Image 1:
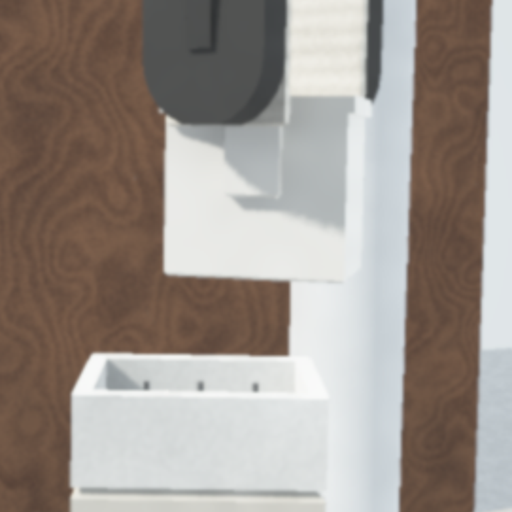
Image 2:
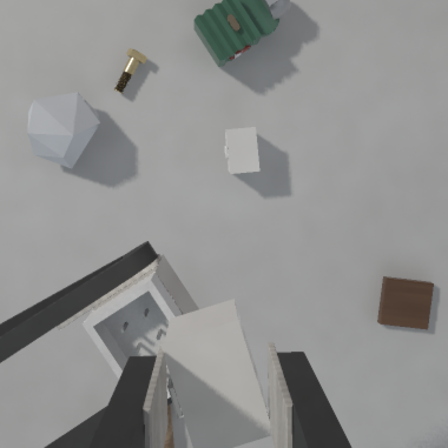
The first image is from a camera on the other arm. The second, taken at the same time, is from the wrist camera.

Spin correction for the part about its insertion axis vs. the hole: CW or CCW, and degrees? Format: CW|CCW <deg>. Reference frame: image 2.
CCW 16
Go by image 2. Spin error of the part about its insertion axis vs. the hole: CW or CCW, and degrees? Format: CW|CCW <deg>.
CW 16
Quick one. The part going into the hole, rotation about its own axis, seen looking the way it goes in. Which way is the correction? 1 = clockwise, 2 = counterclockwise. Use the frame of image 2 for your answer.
2
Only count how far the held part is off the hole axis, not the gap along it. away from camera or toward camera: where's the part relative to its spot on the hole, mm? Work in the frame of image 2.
toward camera, 4.2 mm
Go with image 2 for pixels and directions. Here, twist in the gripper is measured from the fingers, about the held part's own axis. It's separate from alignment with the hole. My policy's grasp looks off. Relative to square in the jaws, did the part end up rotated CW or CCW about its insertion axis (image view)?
CCW
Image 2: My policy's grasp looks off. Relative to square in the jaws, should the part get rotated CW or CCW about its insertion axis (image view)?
CW
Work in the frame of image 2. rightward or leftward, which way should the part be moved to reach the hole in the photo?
leftward
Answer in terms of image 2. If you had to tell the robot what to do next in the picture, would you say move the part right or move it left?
I'd say move it left.
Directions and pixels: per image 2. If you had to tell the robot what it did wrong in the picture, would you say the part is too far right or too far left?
I'd say it's too far right.
